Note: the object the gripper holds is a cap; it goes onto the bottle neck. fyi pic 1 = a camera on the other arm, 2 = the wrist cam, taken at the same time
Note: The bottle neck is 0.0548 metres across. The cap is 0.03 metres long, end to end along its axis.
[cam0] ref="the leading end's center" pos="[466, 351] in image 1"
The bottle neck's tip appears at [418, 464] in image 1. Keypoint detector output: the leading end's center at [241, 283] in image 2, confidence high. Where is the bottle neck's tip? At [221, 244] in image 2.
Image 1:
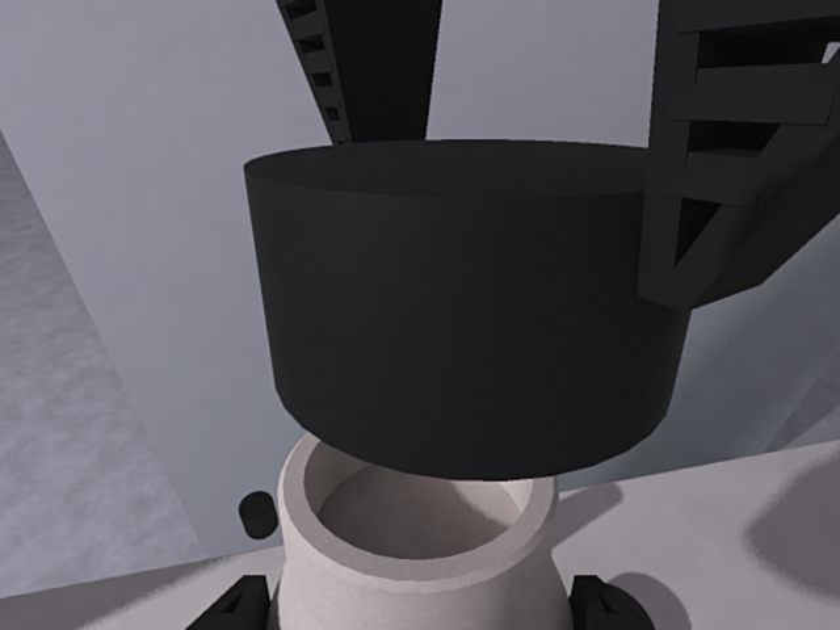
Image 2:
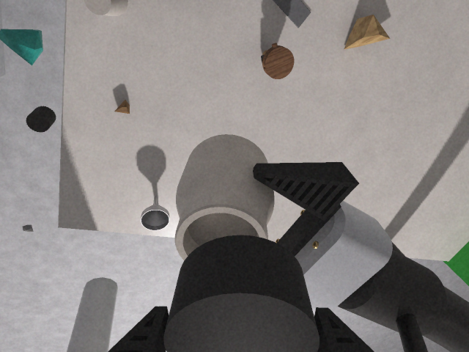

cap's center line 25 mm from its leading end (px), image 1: [471, 193]
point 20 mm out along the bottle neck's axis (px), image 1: [417, 377]
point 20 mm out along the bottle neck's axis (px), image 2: [219, 271]
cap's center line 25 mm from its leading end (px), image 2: [241, 333]
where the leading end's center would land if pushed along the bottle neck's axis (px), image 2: [240, 241]
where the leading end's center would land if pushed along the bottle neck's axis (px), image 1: [461, 494]
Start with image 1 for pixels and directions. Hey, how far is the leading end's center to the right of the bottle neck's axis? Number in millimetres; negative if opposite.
8.4
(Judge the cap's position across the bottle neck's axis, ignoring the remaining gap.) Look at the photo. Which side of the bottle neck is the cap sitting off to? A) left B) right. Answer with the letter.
B
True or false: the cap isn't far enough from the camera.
True
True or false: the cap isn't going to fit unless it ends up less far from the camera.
False
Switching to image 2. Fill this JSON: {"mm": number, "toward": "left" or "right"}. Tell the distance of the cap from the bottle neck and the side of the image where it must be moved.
{"mm": 11.1, "toward": "left"}
